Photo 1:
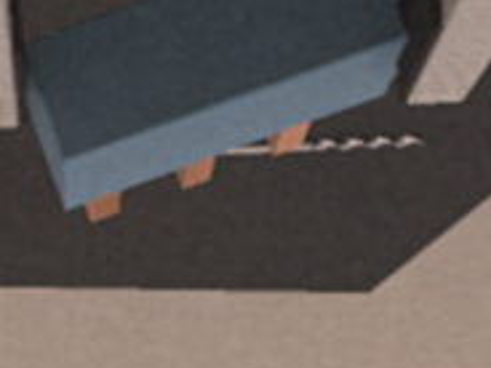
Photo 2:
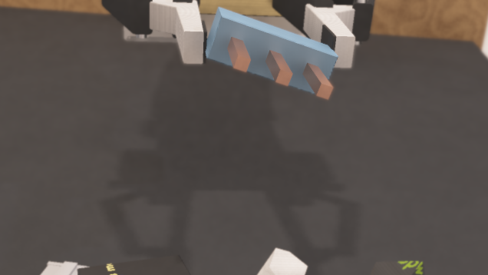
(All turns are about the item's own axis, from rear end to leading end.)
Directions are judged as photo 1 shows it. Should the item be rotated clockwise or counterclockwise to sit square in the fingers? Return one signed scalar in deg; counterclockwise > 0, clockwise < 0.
-16.9
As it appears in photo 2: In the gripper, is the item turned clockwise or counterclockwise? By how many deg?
Clockwise, 16.9 degrees
